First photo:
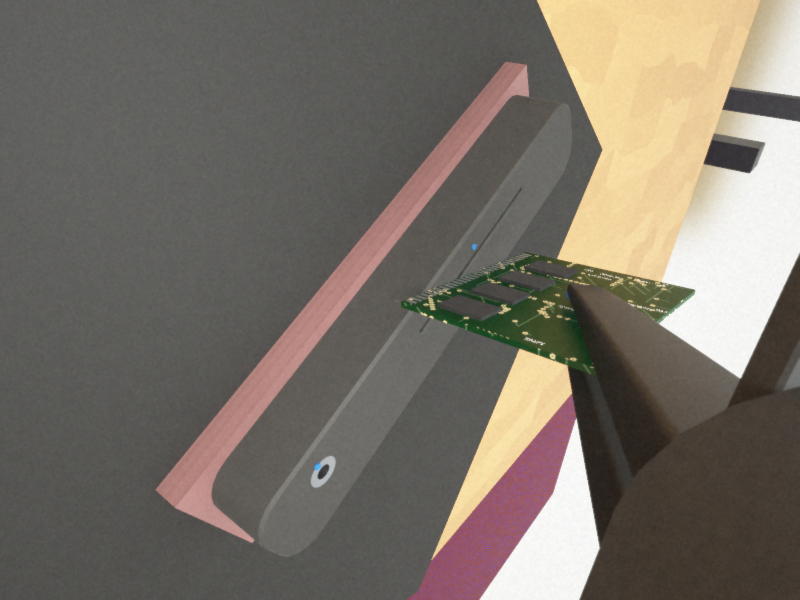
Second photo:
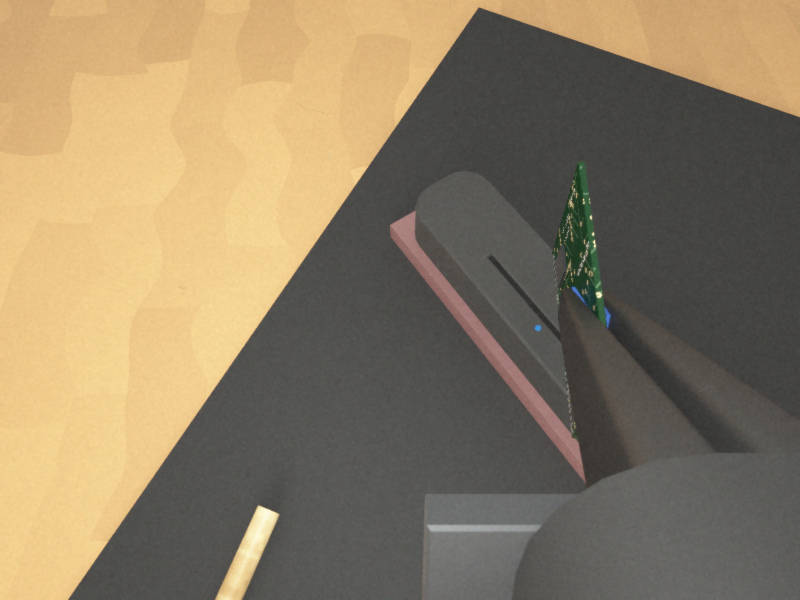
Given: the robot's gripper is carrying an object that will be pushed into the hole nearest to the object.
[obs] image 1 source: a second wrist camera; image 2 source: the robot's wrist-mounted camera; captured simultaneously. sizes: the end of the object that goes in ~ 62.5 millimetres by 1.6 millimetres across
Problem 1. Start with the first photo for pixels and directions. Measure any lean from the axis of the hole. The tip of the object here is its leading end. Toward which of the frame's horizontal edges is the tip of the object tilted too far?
Toward the bottom edge
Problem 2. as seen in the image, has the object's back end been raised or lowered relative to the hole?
it's been raised.
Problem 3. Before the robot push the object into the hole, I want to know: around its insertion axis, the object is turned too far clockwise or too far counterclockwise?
Too far clockwise
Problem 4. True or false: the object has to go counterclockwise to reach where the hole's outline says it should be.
True.
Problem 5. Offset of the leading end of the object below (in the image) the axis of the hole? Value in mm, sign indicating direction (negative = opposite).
6
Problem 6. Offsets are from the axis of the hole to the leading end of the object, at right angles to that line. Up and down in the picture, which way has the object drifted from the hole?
Down
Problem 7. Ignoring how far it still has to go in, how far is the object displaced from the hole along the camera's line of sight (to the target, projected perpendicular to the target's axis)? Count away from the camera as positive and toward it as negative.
-6 mm
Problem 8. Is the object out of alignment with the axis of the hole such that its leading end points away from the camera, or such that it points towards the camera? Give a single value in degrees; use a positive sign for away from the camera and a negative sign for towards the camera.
9
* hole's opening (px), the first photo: (475, 255)
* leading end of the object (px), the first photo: (470, 275)
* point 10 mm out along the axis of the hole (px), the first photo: (503, 265)
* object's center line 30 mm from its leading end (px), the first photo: (559, 300)
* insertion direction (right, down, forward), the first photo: [-0.79, -0.35, 0.50]
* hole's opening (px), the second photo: (547, 321)
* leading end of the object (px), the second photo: (563, 340)
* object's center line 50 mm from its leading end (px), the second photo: (592, 284)
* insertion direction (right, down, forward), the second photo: [0.00, 0.43, 0.90]
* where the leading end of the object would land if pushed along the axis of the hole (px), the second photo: (561, 344)
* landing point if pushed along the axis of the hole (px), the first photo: (460, 272)
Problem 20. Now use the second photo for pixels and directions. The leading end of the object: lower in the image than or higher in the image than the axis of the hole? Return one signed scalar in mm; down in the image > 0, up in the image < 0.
8
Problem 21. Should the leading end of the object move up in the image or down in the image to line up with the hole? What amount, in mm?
up, 8 mm
